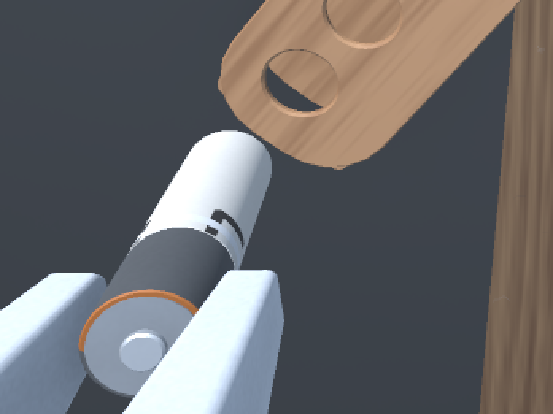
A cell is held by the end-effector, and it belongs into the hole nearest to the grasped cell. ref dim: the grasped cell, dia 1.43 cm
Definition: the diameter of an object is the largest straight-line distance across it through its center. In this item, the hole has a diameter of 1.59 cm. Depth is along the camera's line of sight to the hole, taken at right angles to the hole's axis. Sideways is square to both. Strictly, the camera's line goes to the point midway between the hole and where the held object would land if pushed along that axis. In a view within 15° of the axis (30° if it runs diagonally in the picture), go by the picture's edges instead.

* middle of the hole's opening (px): [300, 83]
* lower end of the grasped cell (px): [229, 167]
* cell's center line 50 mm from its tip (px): [145, 347]
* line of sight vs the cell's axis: 25.8 degrees
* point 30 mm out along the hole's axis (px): [252, 161]
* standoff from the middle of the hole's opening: 36 mm
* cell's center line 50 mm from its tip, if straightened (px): [71, 410]
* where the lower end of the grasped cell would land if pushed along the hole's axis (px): [291, 72]

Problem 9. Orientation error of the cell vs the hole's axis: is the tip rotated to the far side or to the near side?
far side

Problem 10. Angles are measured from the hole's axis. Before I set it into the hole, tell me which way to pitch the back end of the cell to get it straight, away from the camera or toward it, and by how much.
Away from the camera by 13.8°

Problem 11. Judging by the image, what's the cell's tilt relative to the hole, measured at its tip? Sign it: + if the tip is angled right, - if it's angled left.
-3.8°

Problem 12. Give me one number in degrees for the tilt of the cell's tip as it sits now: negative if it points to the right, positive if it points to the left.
+3.8°

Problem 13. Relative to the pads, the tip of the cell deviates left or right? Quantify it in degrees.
left, 10.6 degrees

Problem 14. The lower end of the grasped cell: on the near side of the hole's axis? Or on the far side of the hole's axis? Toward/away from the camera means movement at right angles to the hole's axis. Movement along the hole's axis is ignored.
near side
